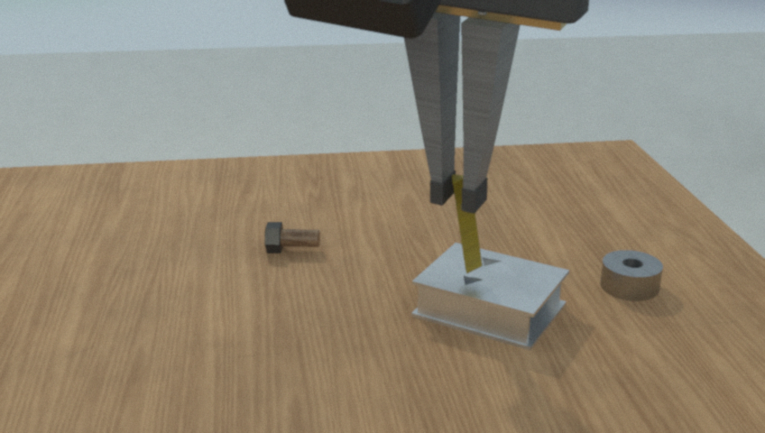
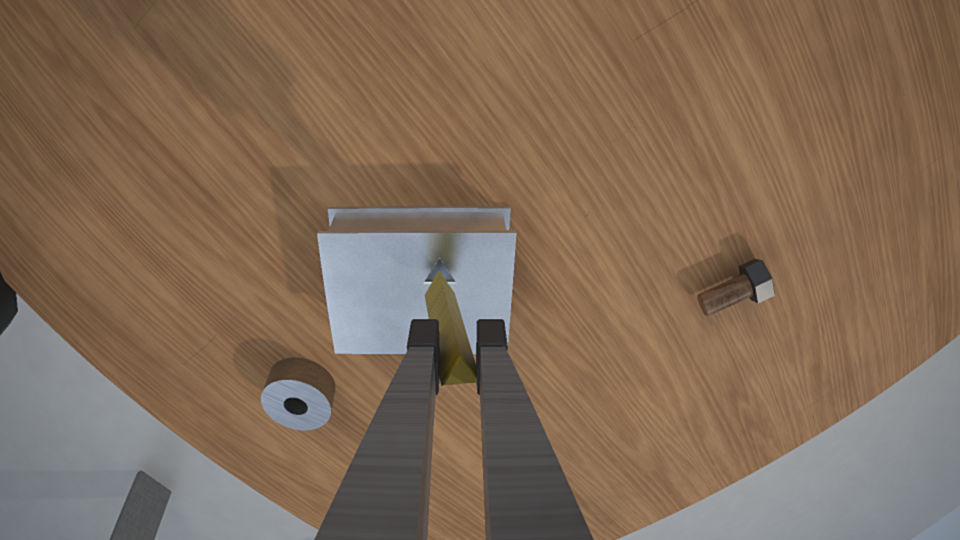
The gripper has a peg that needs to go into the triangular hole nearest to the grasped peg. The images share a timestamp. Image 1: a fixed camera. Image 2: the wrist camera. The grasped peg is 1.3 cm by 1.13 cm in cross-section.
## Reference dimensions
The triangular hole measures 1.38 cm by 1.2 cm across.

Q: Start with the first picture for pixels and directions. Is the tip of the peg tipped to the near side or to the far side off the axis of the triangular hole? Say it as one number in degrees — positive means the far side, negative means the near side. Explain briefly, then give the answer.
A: Tip at (471, 268)
50 mm back along its center line: (461, 201)
If it were straight, that would be at (474, 198)
The difference has a component of 2.8 px to the near side
At about 0.63 px/mm, that's 2.8 / 0.63 = 4.4 mm
Its back end leans asin(4.4 / 50) = 5° that way, so its tip points to the far side
Final answer: 5

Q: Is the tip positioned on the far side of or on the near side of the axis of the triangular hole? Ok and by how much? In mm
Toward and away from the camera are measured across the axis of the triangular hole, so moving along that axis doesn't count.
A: 0.0 mm

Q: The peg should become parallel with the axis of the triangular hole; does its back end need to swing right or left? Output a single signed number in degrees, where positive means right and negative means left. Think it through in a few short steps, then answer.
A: Tip at (471, 268)
50 mm back along its center line: (461, 201)
If it were straight, that would be at (474, 198)
The difference has a component of 12.7 px left
At about 1.59 px/mm, that's 12.7 / 1.59 = 8.0 mm
Its back end leans asin(8.0 / 50) = 9° that way, so its tip points right
Final answer: 9

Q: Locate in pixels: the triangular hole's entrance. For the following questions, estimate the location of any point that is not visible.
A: (470, 279)

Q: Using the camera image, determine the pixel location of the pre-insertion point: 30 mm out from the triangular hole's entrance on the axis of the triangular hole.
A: (472, 238)

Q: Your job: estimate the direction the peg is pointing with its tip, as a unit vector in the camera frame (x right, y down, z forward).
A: [0.17, 0.87, 0.47]

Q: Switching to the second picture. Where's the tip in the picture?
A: (439, 285)

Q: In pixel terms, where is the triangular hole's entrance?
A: (439, 275)

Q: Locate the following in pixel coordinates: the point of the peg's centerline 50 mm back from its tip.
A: (454, 346)

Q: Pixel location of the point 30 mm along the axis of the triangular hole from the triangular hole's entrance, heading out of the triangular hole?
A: (439, 316)

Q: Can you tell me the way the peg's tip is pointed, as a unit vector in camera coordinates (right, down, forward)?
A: [-0.17, -0.39, 0.90]

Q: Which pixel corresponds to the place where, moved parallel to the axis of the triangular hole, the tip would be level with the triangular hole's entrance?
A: (439, 275)

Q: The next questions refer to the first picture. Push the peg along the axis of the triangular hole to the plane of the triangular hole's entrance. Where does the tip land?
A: (470, 279)
